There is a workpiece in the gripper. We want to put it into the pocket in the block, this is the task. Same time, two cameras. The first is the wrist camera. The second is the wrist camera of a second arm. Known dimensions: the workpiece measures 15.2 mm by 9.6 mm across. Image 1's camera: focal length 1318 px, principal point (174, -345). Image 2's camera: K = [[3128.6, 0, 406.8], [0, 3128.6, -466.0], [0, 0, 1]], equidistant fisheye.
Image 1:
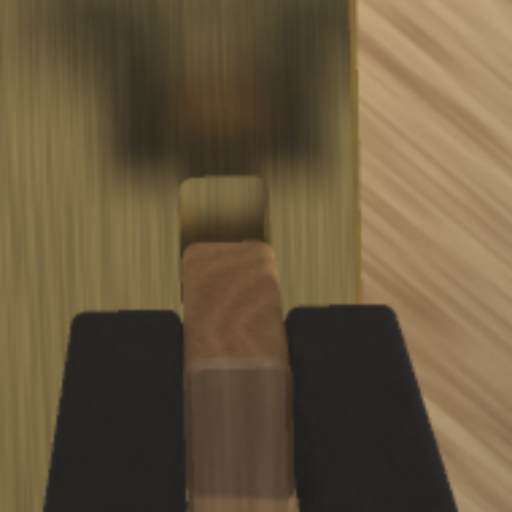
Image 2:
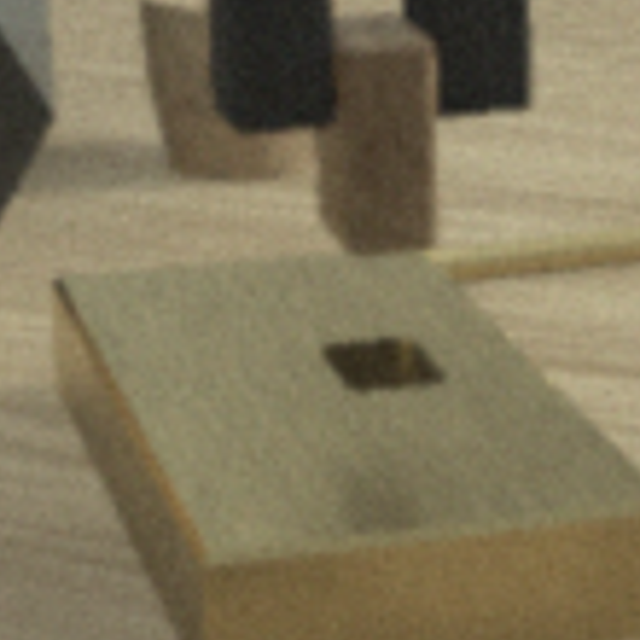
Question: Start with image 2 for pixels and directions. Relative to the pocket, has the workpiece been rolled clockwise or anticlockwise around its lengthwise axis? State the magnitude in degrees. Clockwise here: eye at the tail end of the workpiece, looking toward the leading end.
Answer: 0.0°
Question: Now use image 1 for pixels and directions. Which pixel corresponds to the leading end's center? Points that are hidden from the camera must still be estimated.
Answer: (229, 309)
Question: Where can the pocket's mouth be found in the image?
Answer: (224, 245)
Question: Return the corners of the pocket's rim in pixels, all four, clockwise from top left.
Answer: (177, 177), (269, 175), (272, 311), (180, 314)
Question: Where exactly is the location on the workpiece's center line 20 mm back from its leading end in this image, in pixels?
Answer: (238, 433)
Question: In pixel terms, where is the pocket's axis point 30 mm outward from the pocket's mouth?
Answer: (236, 408)
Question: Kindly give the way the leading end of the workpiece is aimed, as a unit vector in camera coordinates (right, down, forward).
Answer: [0.00, -0.06, 1.00]
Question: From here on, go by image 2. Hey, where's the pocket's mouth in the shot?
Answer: (381, 363)
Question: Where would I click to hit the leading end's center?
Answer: (377, 235)
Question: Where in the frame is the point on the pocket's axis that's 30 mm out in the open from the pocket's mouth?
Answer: (373, 82)
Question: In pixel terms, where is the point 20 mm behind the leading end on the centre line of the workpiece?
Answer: (372, 44)
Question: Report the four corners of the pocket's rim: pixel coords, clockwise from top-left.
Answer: (313, 345), (410, 335), (452, 382), (349, 393)
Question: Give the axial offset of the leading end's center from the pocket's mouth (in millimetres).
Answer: 13.8 mm
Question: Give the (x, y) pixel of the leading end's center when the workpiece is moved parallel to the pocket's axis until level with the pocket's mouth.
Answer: (380, 363)
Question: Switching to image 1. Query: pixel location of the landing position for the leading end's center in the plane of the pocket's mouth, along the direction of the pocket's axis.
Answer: (224, 243)
